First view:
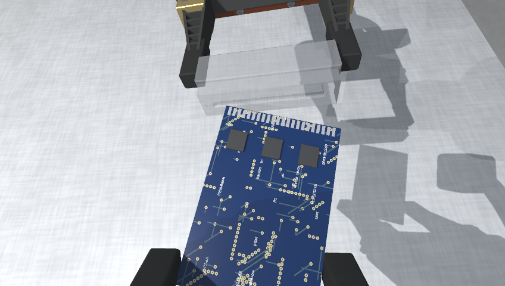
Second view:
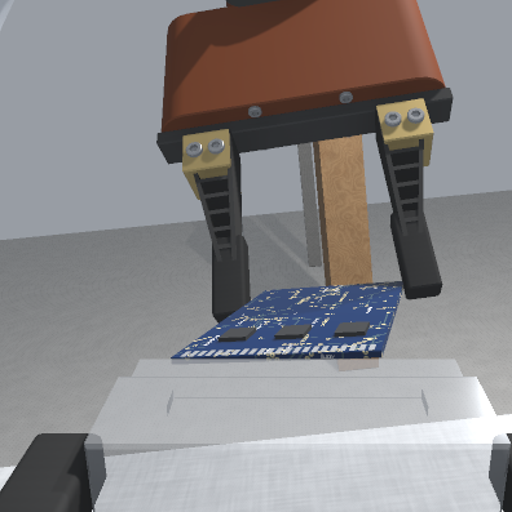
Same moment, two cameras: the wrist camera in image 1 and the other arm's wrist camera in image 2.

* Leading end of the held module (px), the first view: [282, 117]
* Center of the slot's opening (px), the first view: [267, 99]
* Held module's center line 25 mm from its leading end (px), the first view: [269, 177]
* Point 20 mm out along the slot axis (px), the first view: [269, 138]
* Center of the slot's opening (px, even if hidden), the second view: [297, 390]
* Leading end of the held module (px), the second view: [270, 357]
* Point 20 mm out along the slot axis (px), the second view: [297, 334]
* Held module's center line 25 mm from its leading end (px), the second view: [300, 324]
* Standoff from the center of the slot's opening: 10.5 mm
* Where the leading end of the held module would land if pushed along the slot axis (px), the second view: [267, 389]
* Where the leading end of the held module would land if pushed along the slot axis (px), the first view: [280, 98]

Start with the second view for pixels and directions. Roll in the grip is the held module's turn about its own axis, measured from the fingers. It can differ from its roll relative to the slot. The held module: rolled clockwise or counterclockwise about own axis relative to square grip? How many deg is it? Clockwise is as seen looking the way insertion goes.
2 deg counterclockwise

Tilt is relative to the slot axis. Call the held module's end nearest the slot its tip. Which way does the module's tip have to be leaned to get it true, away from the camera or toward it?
Away

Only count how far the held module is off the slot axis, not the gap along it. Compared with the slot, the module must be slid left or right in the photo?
Right

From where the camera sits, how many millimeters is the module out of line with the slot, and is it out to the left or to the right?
5.7 mm, to the left

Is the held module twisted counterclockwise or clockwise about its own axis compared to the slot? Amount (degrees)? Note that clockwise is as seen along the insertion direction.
9 deg clockwise

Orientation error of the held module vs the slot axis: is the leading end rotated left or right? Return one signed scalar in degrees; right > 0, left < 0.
-16

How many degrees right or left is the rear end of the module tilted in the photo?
16° right.

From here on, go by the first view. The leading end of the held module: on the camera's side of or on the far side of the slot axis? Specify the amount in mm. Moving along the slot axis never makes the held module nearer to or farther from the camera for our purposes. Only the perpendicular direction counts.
0.5 mm to the camera's side
